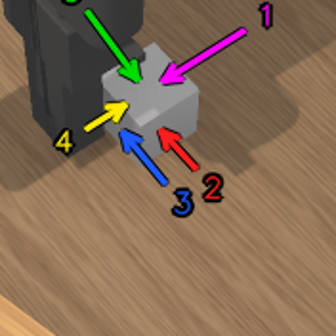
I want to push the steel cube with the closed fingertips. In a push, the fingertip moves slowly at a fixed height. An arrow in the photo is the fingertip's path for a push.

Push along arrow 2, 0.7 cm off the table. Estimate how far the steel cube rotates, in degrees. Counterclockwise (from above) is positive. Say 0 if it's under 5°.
0
